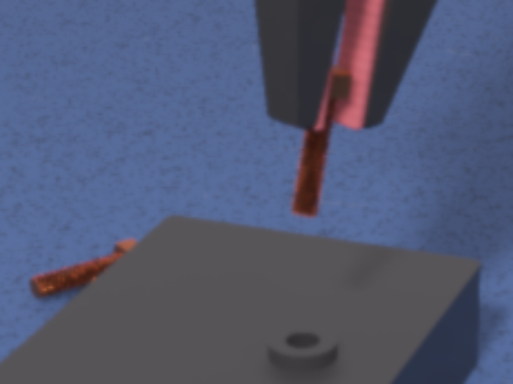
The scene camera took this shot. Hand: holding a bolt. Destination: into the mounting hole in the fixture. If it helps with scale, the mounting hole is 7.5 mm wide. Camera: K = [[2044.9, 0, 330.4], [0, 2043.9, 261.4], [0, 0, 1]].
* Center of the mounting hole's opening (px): (302, 340)
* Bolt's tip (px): (304, 213)
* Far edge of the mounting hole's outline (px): (302, 332)
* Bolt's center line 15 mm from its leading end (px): (315, 142)
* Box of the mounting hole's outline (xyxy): [284, 332, 320, 348]
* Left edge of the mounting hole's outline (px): (284, 340)
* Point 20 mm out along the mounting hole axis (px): (301, 254)
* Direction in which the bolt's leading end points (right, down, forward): [-0.16, 0.96, 0.24]
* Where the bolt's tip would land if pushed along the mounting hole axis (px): (306, 339)

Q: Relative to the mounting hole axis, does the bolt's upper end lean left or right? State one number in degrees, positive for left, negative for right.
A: -10

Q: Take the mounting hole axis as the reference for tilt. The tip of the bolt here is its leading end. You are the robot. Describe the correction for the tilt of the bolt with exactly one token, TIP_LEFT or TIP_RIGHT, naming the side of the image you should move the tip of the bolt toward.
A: TIP_RIGHT

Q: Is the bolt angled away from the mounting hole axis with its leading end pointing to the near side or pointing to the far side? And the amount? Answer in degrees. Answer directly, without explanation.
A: Near side, 11 deg

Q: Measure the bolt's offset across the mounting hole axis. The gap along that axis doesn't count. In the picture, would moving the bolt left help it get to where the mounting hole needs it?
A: Yes

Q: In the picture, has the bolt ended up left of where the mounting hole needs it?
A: No
